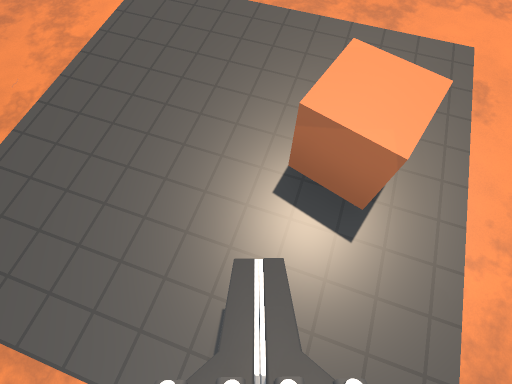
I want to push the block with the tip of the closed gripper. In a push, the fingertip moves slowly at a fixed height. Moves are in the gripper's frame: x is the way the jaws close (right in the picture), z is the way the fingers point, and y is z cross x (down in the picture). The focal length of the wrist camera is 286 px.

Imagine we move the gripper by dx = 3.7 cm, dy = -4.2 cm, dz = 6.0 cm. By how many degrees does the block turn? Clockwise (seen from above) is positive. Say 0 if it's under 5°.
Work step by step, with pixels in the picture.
The push goes from (258, 270) to (333, 116).
In the picture, it goes mostly up.
The center of mass is at (358, 129). Projected to the push's height, it's at (365, 116).
The push's line passes left of the center of mass.
Pushing up, left of the center of mass, turns it clockwise.
Answer: 18
